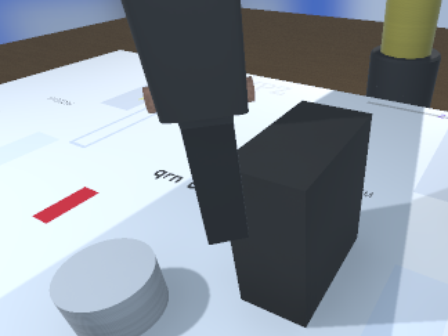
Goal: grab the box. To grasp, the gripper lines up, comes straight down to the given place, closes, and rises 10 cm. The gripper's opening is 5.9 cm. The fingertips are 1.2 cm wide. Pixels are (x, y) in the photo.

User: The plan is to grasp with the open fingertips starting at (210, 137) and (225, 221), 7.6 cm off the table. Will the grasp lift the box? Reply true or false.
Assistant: false
